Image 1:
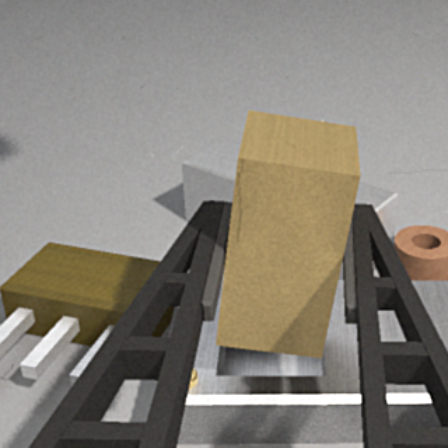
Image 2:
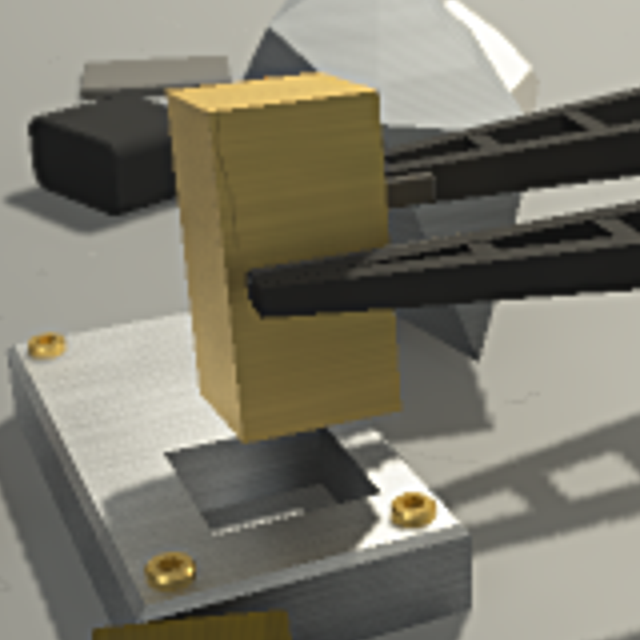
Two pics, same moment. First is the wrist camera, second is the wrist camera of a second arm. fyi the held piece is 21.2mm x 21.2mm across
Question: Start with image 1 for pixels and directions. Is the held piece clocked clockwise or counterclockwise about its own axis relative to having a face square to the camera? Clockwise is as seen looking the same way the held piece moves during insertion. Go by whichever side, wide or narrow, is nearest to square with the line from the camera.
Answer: counterclockwise

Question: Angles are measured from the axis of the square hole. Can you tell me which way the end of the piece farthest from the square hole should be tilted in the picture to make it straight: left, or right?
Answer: Left

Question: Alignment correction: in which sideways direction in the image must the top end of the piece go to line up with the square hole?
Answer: Left

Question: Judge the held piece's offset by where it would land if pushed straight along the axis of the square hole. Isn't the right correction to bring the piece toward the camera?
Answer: No

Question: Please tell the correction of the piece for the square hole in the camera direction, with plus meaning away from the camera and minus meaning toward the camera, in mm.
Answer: +4.4 mm
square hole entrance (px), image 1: [272, 340]
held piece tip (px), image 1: [272, 318]
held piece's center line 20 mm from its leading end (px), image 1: [285, 239]
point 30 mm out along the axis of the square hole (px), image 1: [270, 224]
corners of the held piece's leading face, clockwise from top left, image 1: [227, 282], [321, 295], [321, 358], [215, 345]
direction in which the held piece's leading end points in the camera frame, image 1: [-0.17, 0.85, 0.50]
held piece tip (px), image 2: [297, 401]
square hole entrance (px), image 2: [270, 472]
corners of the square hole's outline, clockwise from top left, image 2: [163, 452], [319, 418], [383, 493], [214, 535]
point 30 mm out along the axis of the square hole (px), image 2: [258, 265]
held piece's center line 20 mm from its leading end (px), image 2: [284, 256]
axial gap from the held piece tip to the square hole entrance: 9.6 mm
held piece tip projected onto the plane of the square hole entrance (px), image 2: [300, 464]
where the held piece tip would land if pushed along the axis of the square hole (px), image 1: [272, 353]
